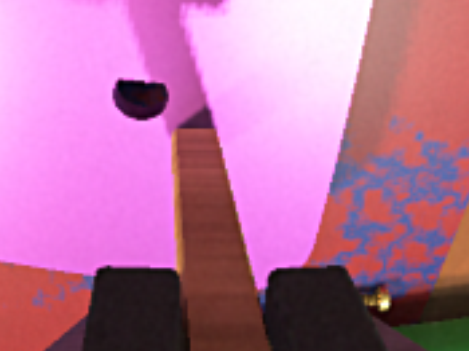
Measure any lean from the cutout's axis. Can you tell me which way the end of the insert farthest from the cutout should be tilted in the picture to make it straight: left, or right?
Left
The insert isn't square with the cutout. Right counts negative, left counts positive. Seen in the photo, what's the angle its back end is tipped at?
-3°
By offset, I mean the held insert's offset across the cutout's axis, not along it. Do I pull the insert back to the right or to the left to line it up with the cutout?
left
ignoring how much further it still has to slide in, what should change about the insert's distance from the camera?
make it closer
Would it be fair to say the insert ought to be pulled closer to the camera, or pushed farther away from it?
pulled
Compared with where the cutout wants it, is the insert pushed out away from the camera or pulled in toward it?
Pushed out
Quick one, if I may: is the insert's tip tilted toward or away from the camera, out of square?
Away
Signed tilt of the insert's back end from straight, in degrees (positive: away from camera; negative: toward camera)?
-13°
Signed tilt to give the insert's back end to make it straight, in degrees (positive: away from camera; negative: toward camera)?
+13°
